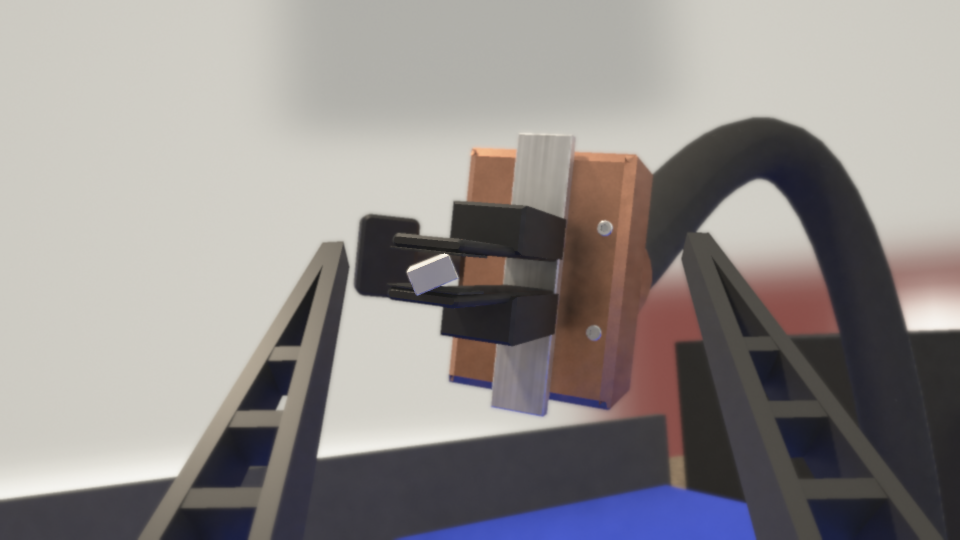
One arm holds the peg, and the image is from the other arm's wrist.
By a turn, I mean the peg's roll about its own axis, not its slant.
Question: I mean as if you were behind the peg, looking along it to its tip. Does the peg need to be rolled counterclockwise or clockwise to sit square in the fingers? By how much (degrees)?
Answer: 28° counterclockwise

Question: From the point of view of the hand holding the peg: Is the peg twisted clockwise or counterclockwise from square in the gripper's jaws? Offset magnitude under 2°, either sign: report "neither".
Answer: Clockwise

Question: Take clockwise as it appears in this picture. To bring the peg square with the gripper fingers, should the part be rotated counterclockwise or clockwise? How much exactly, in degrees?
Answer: 28° clockwise

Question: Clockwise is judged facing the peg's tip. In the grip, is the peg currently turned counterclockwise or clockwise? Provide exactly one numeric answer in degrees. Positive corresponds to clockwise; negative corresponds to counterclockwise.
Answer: -28
